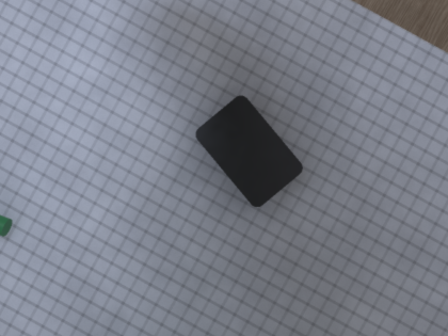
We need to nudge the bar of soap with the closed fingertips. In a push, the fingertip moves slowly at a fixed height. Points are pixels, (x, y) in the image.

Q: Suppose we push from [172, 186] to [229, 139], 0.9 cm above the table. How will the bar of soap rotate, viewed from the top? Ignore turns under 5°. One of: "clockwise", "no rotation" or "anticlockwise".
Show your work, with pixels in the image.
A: In the image, it goes mostly right.
The center of mass is at [249, 152].
The push's line passes above the center of mass.
Pushing right, above the center of mass, turns it clockwise.
Answer: clockwise
